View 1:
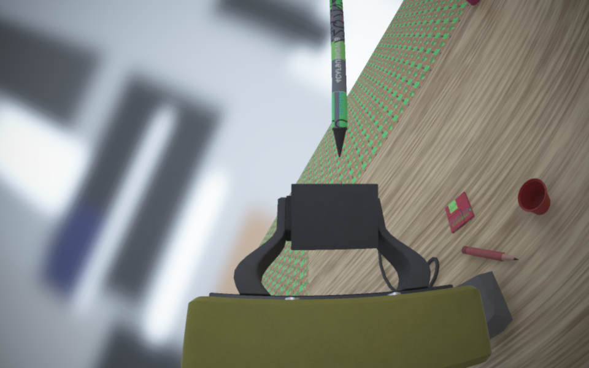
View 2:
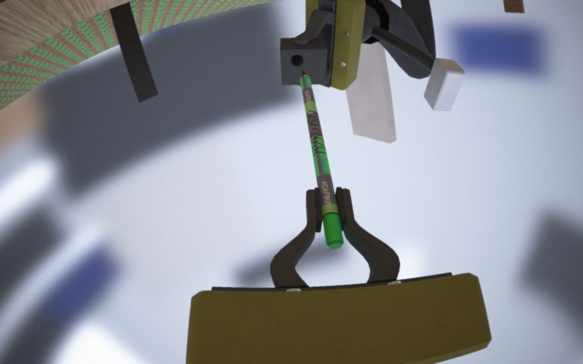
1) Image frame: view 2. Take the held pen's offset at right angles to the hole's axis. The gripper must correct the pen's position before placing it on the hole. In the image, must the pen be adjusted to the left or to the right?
To the left

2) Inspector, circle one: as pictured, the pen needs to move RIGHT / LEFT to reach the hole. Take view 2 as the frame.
Left

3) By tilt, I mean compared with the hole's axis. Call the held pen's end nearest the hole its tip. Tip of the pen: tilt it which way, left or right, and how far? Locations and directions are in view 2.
3° to the right

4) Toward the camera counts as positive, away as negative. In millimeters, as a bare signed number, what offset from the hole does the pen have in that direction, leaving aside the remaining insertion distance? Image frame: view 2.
-2.2
